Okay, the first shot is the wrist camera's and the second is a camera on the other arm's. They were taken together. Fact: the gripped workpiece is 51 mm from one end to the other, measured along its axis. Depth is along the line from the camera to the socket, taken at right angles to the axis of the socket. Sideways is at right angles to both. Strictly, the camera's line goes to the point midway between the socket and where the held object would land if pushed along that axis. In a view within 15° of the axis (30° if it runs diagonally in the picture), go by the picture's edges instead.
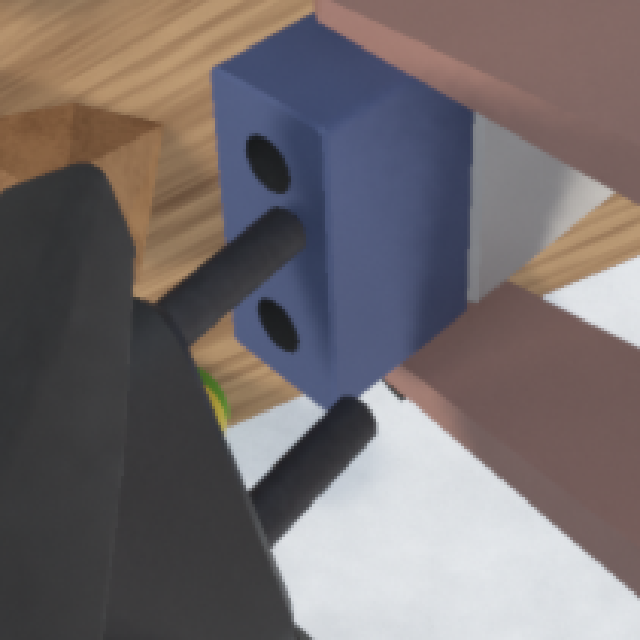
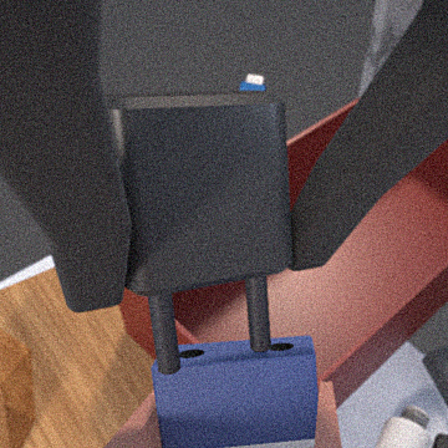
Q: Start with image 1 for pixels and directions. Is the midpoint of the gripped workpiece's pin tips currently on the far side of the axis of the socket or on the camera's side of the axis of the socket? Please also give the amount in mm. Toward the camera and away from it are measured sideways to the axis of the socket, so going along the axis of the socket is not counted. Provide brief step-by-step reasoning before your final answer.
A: Image 1: tip at [326, 321], socket at [272, 248]
Image 2: tip at [217, 359], socket at [236, 350]
Let g be the gap along the axis, d the offset away from image 1's camera, and s the offset downward in image 1
s ≈ 7.8 mm
In image 1 it looks -0.4 mm out along the axis: 0.87 g + 0.49 d - 0.02 s = -0.4
In image 2 it looks -4.0 mm across the axis (right is positive): -0.74 d - 0.67 s = -4.0
Solving: g = 0.7 mm, d = -1.7 mm
Answer: camera's side, 1.7 mm
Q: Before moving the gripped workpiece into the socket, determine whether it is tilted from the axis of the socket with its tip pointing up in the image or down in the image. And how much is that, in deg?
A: up, 5°
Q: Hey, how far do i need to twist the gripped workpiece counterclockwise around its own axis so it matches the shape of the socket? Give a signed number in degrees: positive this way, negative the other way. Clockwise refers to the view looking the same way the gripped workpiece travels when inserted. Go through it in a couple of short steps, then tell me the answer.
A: Across its tip, its midline runs from [281, 204] to [368, 433]
Matched to the socket, that would run from [323, 217] to [328, 415]
So it's rolled about 22° counterclockwise
Answer: -22
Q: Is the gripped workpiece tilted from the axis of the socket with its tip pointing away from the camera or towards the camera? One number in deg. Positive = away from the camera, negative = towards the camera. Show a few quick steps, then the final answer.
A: If it were straight, the gripped workpiece would be seen about 60° from end-on
It's seen about 56° from end-on
Its tail end leans 60 - 56 = 4° towards the camera, so its tip points away from the camera
Answer: 4
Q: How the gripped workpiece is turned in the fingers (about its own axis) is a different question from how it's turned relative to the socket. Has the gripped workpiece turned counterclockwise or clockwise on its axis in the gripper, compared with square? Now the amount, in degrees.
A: 0°
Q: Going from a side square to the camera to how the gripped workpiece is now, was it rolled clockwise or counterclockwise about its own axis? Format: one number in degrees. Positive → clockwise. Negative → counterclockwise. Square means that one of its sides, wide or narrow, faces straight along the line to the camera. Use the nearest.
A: 36
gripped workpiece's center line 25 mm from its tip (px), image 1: [123, 511]
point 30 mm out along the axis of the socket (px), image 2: [223, 209]
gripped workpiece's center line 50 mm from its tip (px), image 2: [190, 99]
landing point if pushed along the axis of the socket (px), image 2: [217, 362]
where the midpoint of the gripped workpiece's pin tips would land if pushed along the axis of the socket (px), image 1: [331, 317]
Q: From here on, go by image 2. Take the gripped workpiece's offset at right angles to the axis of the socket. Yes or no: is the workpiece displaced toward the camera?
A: Yes
